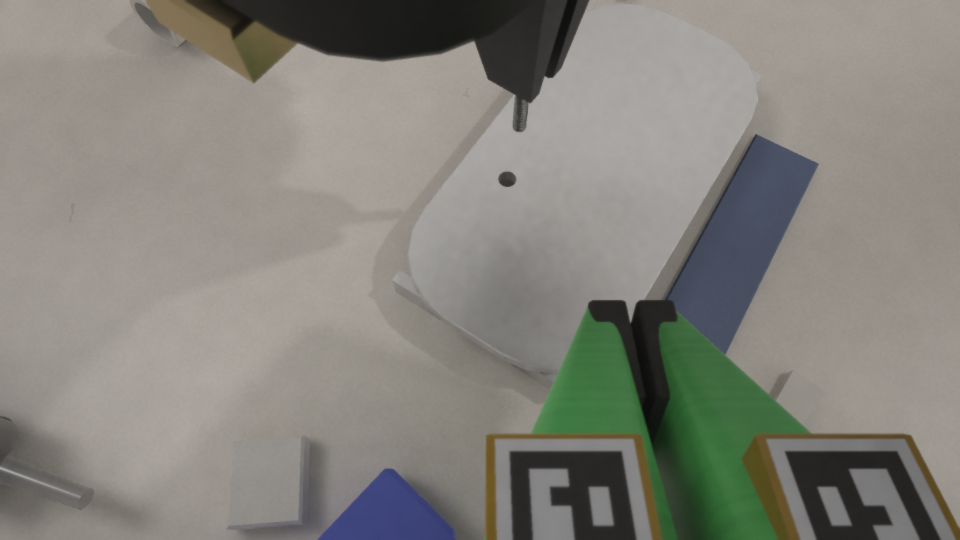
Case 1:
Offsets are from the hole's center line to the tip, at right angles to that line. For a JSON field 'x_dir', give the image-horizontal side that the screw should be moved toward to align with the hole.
left
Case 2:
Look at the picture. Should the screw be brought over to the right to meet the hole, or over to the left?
left
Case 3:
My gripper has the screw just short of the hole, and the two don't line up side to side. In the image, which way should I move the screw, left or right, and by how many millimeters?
Left, 1.7 mm
